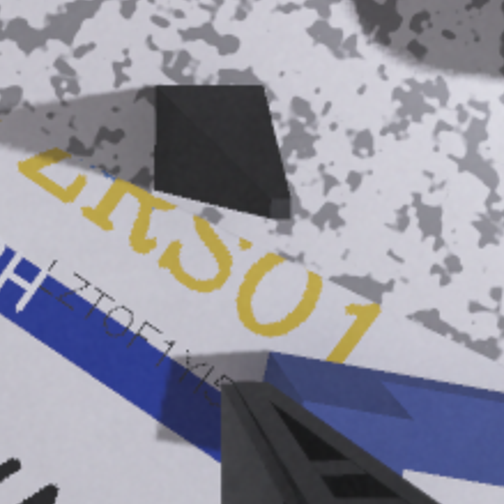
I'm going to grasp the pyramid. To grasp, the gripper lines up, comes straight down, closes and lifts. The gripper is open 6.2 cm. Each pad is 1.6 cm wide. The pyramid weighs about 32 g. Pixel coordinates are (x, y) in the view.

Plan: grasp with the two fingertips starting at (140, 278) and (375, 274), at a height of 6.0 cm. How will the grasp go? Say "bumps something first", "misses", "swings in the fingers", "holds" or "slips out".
misses
